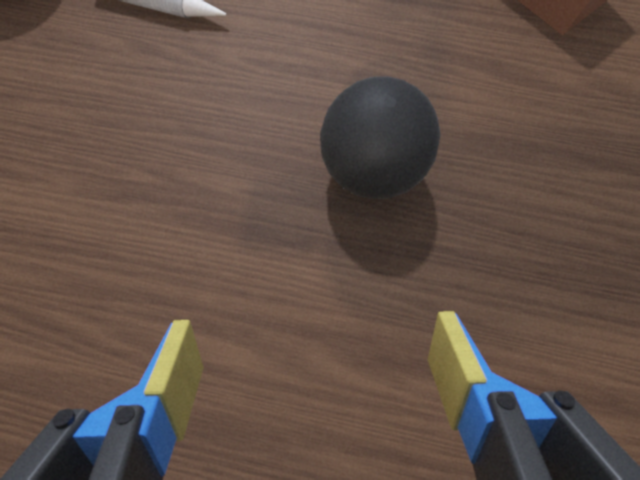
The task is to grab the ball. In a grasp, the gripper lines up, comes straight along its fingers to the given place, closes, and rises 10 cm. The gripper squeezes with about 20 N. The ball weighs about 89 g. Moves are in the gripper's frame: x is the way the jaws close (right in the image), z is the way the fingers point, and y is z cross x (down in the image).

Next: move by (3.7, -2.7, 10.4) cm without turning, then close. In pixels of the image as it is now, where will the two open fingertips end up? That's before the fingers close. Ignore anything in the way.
(303, 159) and (451, 156)

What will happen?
It's held firmly, and lifts cleanly.
